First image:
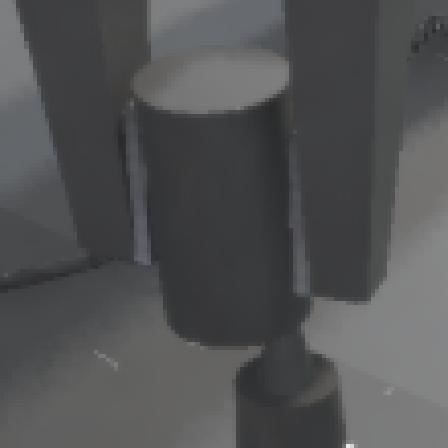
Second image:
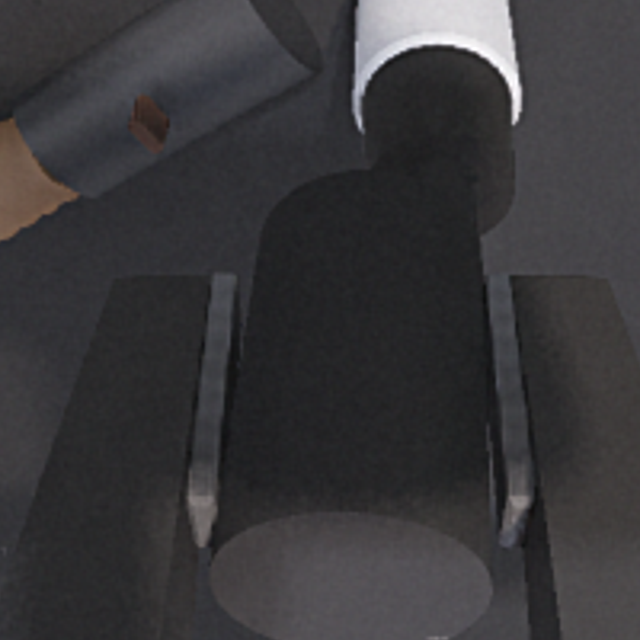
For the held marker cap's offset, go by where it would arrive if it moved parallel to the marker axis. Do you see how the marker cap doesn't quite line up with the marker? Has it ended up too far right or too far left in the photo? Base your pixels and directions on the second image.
It's ended up too far left.

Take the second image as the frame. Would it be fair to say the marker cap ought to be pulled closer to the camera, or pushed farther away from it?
pushed

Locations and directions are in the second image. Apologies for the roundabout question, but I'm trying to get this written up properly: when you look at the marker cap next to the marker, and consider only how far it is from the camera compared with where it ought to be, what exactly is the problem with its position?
It's too close to the camera

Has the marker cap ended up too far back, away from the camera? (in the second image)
No
